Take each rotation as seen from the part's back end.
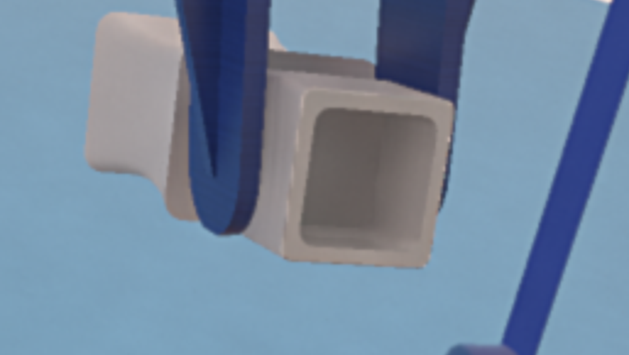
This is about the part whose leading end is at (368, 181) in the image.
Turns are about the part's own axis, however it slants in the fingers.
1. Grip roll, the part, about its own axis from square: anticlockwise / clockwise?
Anticlockwise
